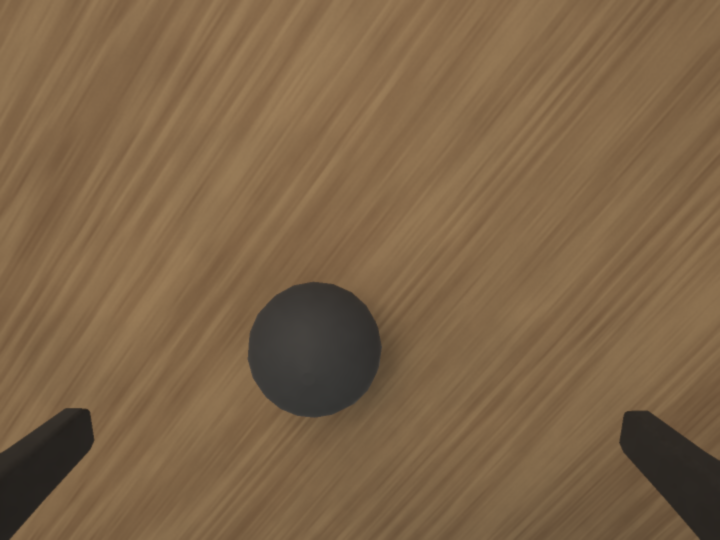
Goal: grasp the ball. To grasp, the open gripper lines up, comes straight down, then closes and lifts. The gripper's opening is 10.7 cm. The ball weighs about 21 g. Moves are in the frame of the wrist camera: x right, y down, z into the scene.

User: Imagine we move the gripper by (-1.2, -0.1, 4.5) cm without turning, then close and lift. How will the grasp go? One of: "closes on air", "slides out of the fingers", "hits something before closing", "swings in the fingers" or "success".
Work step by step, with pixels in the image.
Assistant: Open fingertips: (141, 371) and (493, 372)
Their height above the table: 2.5 cm
Way in: clear.
The fingers overlap it by 1.6 cm from their tips.
Width at the pads: 3.8 cm
Once gripped, the pads press on it about 15° from head-on.
Weight: about 21 g
Center of mass: (315, 347), 0.6 cm horizontally from the middle of where it's gripped
The pads can hold that.
Answer: success

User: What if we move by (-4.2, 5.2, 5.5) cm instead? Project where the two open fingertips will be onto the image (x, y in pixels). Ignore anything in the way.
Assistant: (65, 524) and (392, 526)
